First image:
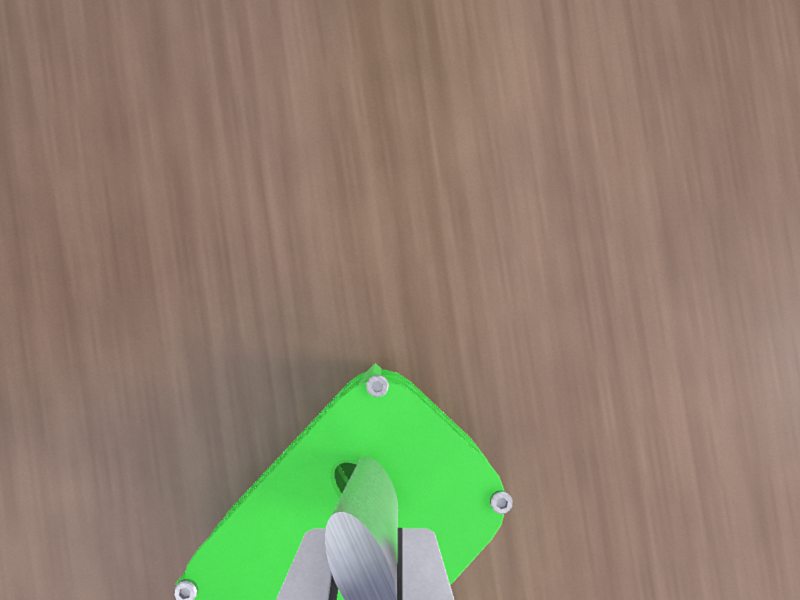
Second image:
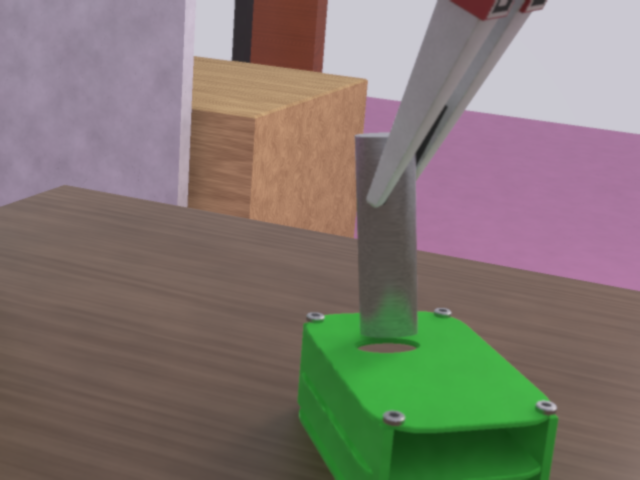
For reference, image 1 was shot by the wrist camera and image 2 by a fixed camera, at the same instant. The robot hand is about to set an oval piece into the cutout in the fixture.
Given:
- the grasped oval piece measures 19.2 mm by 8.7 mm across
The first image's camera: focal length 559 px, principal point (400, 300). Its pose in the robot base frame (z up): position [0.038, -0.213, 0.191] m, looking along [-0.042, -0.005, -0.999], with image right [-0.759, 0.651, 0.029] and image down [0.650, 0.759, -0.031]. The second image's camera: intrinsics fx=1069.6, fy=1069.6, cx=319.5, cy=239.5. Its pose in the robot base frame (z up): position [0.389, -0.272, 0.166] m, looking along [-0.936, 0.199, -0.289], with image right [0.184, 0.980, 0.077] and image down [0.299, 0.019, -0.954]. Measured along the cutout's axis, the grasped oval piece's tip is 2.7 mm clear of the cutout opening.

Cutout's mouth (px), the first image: (364, 492)
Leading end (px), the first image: (377, 489)
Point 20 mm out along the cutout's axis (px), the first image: (361, 518)
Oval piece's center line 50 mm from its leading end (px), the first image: (366, 540)
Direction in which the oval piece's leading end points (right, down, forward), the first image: [0.00, 0.14, 0.99]
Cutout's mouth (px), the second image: (387, 345)
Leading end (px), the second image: (388, 333)
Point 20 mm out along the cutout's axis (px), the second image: (393, 288)
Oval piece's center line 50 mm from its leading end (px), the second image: (385, 185)
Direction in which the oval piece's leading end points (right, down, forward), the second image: [0.04, 0.97, 0.26]
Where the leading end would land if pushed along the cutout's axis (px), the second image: (388, 340)
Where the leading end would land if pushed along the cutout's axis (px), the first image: (377, 486)
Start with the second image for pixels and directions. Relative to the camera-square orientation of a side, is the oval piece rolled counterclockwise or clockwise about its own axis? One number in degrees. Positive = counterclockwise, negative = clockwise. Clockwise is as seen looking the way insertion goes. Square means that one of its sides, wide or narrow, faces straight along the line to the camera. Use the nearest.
-1
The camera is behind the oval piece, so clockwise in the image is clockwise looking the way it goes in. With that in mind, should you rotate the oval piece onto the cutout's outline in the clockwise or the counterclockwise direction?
Rotate it in the counterclockwise direction.
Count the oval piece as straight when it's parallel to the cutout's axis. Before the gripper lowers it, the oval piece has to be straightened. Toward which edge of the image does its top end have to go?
Right
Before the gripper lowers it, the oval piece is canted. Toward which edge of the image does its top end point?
Left
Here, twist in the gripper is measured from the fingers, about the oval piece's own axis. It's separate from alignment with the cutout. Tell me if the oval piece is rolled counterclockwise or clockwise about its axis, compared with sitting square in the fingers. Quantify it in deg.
Counterclockwise, 26 degrees
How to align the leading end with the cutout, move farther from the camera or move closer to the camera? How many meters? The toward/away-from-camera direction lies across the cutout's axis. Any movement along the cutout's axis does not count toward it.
Closer, 0.0041 m
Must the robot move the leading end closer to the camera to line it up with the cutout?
Yes
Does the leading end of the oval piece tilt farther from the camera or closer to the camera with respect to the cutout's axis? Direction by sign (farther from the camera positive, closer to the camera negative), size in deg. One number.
-1
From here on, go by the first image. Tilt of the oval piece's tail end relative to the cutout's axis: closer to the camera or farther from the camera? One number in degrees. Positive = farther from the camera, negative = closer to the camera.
-6
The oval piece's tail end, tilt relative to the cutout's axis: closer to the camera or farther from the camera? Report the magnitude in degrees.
Closer, 6 degrees
